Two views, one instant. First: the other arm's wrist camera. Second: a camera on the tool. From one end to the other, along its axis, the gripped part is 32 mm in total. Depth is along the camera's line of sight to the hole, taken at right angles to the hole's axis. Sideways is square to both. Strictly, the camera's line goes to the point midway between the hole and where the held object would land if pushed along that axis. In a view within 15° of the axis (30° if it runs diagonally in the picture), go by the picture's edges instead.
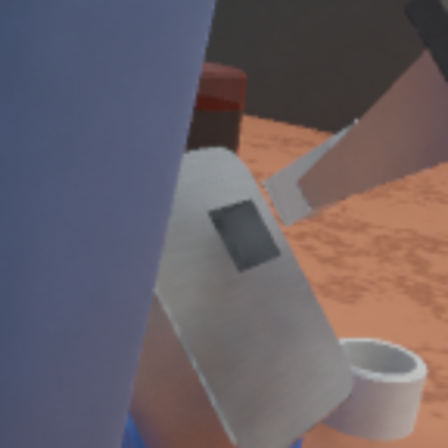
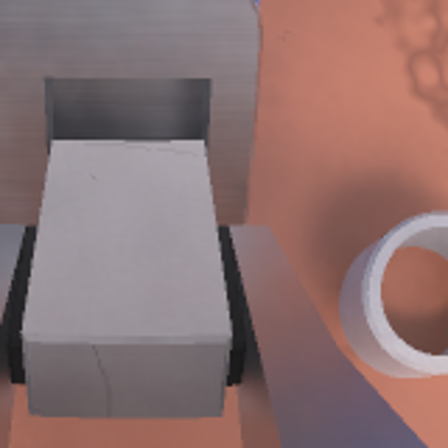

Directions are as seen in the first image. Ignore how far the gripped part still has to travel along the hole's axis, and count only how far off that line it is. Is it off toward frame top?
Yes
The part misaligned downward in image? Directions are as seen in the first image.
No
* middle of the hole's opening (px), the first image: [245, 234]
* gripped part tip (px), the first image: [289, 200]
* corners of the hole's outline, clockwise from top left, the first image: [206, 211], [252, 198], [282, 255], [239, 273]
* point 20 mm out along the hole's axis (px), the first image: [316, 191]
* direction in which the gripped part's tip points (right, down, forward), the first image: [-0.65, 0.40, 0.65]
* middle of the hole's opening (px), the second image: [127, 129]
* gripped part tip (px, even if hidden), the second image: [127, 177]
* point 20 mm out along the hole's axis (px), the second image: [127, 221]
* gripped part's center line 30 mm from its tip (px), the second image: [126, 368]
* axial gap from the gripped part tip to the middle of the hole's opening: 13.4 mm
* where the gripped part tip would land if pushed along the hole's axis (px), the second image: [127, 119]
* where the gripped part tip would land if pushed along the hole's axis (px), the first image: [243, 228]
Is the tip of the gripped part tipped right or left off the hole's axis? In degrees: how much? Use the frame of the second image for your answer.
right, 0.2°
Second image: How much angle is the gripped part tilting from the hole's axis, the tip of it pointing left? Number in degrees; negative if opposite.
-0.2
